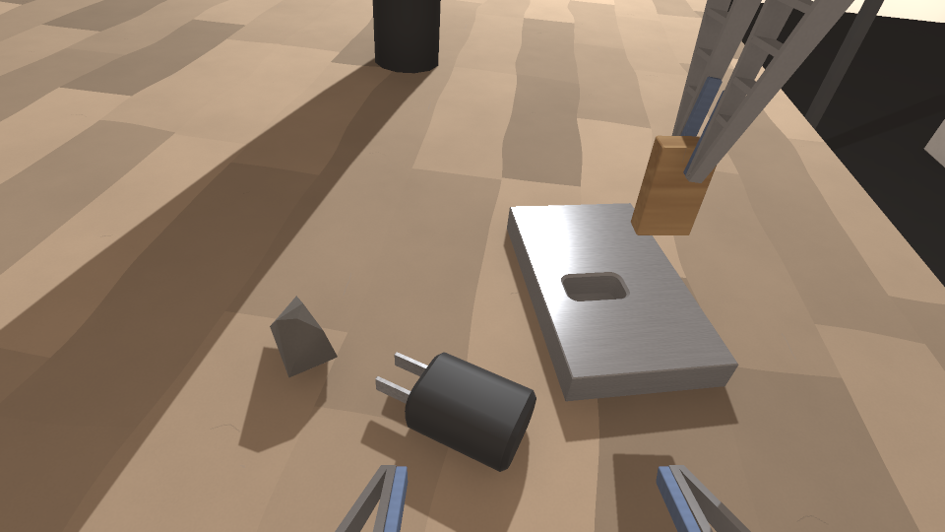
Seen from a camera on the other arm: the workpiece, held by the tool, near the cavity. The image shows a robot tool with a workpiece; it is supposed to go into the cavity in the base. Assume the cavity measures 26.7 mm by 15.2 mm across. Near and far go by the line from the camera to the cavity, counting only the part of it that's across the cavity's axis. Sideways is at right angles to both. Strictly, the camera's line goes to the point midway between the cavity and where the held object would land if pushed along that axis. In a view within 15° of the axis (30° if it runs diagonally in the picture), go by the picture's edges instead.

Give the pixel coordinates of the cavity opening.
(595, 286)

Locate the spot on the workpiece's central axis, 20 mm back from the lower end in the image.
(674, 183)

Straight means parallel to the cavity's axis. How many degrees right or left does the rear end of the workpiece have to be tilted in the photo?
1.5° right.

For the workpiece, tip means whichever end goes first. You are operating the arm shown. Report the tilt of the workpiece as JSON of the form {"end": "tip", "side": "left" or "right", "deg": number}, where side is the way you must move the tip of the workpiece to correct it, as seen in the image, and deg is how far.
{"end": "tip", "side": "left", "deg": 1.5}

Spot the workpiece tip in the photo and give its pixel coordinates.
(659, 228)

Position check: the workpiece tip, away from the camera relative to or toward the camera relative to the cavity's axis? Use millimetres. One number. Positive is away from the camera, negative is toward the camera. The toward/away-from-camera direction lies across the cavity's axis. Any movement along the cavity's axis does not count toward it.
-2.5

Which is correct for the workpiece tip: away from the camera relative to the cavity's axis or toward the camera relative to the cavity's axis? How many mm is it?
2.5 mm toward

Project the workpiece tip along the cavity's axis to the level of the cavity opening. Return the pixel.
(631, 302)

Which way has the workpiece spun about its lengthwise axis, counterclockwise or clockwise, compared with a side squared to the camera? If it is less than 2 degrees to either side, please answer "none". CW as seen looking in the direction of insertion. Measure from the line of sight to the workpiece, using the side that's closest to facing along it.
Counterclockwise

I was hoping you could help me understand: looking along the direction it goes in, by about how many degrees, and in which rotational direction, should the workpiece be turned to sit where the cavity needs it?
6.4° counterclockwise

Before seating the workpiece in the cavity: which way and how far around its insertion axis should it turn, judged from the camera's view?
counterclockwise 6.4°

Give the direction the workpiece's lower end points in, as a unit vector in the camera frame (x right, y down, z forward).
[-0.04, 0.75, 0.66]

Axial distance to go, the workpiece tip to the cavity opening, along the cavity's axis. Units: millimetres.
39.4 mm
